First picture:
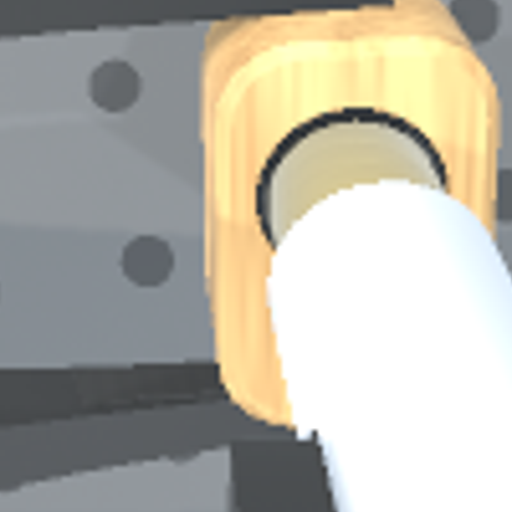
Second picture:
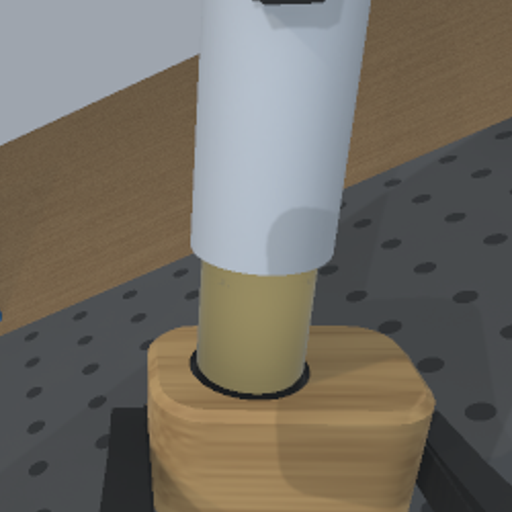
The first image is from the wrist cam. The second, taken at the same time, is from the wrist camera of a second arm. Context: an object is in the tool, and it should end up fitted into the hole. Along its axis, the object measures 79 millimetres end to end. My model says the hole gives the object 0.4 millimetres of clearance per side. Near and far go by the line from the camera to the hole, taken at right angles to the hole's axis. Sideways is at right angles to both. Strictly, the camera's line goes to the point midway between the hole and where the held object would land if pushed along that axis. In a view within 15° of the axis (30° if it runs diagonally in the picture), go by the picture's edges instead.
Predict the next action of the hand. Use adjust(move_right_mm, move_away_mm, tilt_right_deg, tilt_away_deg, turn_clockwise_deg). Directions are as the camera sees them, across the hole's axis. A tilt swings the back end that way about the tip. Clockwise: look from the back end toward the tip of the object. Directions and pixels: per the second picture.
adjust(0.0, 0.0, 0, 0, 0)
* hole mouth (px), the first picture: (351, 197)
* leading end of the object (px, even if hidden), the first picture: (351, 197)
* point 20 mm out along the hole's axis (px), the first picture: (382, 283)
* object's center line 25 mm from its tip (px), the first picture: (391, 309)
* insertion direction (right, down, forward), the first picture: [0.07, -0.39, 0.92]
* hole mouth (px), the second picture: (248, 366)
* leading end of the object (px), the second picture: (248, 365)
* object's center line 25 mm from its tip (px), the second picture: (263, 218)
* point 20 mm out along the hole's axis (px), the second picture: (259, 251)
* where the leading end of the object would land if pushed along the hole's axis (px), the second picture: (248, 366)
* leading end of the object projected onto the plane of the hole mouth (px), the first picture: (351, 197)
